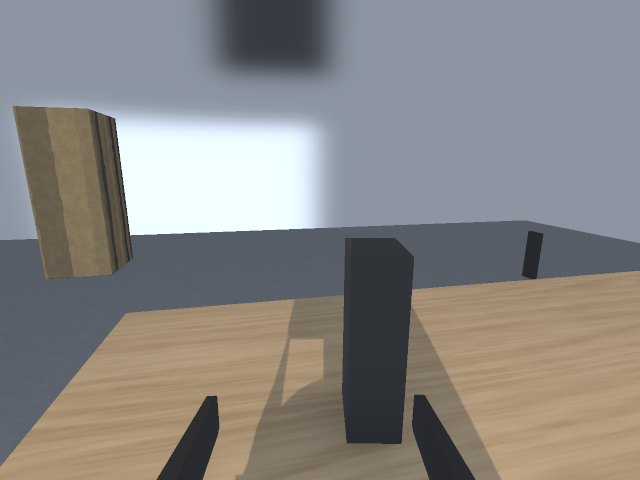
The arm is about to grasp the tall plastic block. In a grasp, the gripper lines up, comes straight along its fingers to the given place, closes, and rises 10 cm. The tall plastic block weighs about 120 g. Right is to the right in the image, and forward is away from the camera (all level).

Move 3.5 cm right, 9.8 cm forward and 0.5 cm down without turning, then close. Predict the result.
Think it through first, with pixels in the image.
Open fingertips: [330, 296] and [426, 295]
Their height above the table: 7.3 cm
Way in: clear.
The fingers overlap it by 3.0 cm from their tips.
Width at the pads: 3.0 cm
Once gripped, the pads press on it head-on.
Weight: about 120 g
Center of mass: [372, 336]
The pads can hold that.
Answer: It's held firmly, and lifts cleanly.
